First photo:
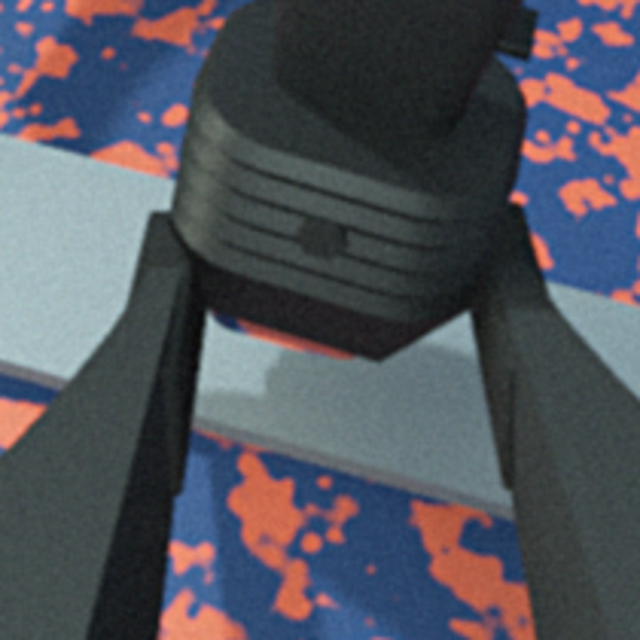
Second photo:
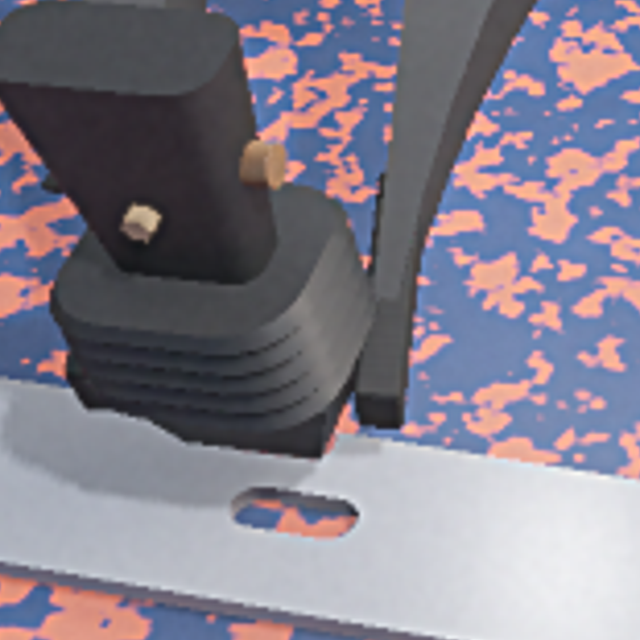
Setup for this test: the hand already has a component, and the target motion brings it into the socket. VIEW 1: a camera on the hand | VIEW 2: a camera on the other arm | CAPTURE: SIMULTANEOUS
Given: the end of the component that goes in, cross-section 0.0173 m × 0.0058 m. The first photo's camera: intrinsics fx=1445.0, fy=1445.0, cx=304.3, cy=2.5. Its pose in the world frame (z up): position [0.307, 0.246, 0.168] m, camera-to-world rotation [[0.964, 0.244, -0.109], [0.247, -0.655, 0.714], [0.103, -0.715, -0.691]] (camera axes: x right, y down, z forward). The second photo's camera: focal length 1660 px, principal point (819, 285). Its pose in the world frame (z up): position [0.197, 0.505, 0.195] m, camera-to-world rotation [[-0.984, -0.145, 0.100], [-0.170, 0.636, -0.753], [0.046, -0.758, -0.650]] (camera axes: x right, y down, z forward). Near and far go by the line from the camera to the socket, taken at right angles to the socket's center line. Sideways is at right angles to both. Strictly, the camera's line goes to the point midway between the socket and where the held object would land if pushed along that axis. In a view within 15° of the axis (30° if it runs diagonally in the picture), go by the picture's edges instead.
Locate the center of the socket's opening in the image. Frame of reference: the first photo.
(280, 318)
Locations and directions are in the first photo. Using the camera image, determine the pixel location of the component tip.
(299, 329)
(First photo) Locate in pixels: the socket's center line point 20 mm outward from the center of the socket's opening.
(295, 226)
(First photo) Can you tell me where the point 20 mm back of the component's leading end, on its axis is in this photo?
(330, 218)
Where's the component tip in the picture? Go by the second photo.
(280, 440)
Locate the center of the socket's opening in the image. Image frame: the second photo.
(293, 512)
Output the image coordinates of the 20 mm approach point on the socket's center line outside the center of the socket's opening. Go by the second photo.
(270, 417)
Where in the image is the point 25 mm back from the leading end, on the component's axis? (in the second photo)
(232, 329)
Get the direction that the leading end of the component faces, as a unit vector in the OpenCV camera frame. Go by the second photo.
[0.03, 0.68, 0.74]
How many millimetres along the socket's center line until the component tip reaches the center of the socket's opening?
8.2 mm
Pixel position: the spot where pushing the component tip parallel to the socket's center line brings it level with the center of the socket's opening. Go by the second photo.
(289, 478)
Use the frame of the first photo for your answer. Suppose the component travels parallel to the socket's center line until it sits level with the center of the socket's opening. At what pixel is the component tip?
(292, 364)
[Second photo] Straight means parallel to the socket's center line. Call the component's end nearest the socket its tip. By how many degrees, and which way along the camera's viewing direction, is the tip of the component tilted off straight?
5° away from the camera
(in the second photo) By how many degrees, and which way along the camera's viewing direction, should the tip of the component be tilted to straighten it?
5° toward the camera
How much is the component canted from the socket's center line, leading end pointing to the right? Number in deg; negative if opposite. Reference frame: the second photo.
7
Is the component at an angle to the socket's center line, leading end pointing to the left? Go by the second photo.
No
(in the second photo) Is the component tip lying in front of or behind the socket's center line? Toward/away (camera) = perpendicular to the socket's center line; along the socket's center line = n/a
Behind
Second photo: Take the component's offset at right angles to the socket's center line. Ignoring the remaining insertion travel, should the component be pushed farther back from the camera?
No.
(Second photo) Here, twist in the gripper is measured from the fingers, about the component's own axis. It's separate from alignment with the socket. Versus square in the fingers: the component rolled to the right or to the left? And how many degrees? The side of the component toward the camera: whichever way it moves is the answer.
13° left
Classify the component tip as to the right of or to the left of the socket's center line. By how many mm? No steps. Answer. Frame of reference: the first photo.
2.6 mm right
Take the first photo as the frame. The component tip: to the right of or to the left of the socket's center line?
Right
